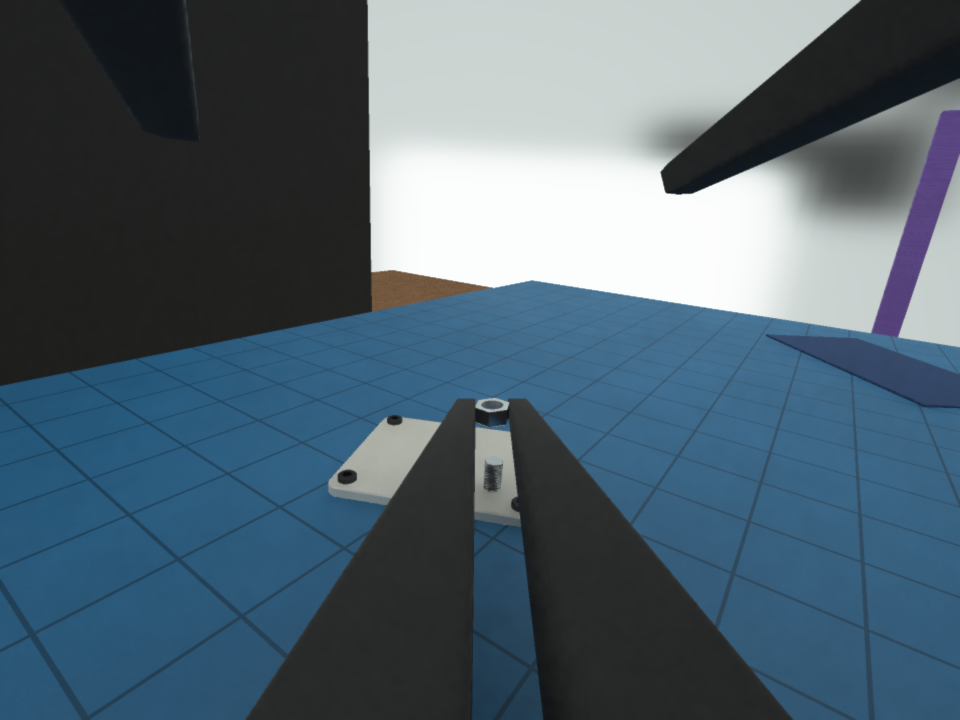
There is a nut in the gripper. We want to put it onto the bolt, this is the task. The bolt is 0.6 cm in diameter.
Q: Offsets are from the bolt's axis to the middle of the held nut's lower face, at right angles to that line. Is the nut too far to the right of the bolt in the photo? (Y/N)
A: N
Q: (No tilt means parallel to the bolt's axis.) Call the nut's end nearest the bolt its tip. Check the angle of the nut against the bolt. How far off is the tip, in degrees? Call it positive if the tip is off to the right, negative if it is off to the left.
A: +3°
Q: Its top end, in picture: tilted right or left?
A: left
